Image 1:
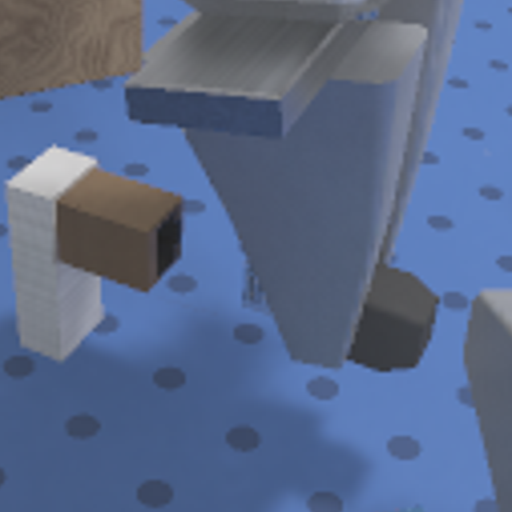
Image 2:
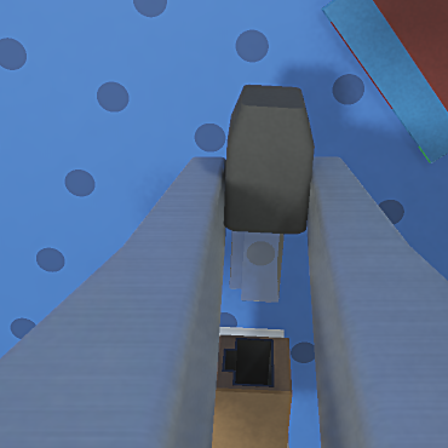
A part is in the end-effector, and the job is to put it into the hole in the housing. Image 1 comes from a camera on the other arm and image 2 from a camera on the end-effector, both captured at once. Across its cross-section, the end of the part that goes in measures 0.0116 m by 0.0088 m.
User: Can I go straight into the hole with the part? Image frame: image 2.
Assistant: Yes. It's lined up and straight, so guide it straight in.
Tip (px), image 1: (250, 273)
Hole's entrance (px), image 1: (166, 245)
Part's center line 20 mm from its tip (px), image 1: (346, 305)
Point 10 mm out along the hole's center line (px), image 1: (210, 260)
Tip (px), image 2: (259, 282)
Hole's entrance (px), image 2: (253, 361)
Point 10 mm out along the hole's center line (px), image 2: (256, 320)
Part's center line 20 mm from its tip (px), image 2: (266, 185)
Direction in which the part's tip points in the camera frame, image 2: [-0.06, 0.93, 0.37]
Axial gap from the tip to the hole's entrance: 18.6 mm
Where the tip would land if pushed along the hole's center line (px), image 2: (254, 361)
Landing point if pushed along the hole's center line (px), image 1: (166, 245)
